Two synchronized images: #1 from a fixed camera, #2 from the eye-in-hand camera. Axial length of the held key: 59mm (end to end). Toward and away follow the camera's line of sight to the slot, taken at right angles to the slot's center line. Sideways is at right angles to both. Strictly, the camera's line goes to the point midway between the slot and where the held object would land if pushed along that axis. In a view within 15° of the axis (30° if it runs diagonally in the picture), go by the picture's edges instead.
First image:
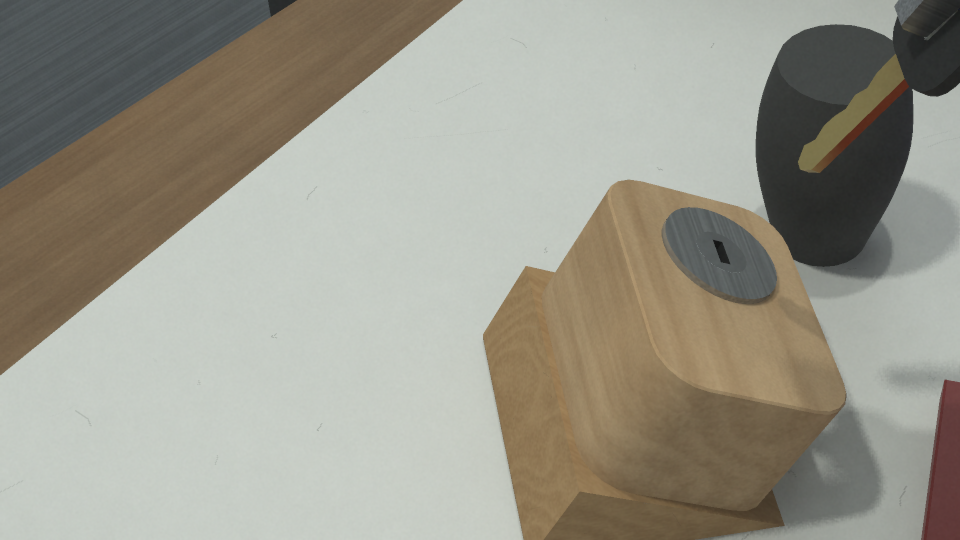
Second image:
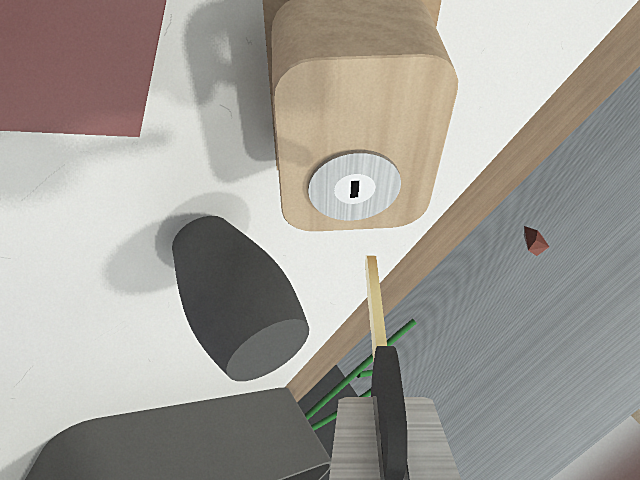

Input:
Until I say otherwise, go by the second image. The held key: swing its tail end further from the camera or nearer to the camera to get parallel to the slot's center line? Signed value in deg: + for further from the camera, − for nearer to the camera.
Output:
8
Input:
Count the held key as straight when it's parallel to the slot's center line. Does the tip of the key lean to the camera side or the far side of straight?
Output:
It leans to the far side, by 8°.
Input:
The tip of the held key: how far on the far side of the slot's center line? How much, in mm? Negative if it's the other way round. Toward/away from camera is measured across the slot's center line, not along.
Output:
-5.7
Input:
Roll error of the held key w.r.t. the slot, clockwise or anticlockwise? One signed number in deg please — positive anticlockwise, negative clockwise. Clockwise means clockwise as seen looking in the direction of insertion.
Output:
0
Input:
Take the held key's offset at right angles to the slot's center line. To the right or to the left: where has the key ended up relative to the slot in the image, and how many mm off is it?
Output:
To the right, 1.1 mm
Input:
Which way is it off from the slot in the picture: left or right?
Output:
Right
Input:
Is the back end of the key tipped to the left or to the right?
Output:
left
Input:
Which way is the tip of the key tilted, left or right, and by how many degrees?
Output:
Right, 3 degrees
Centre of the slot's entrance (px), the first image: (721, 252)
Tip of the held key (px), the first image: (803, 167)
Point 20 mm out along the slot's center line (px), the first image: (765, 191)
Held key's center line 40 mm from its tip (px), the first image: (926, 46)
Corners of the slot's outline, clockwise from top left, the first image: (712, 239), (722, 242), (730, 264), (720, 262)
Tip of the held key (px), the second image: (369, 258)
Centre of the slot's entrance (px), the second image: (354, 189)
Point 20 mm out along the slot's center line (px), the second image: (362, 236)
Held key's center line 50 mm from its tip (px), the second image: (388, 435)
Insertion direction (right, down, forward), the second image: [-0.07, -0.76, 0.64]
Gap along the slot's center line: 32.8 mm
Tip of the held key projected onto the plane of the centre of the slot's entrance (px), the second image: (355, 175)
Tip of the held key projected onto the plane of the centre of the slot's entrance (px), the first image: (727, 269)
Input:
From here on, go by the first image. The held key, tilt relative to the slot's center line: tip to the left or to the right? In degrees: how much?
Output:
Left, 8°
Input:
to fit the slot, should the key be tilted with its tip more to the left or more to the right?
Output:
right
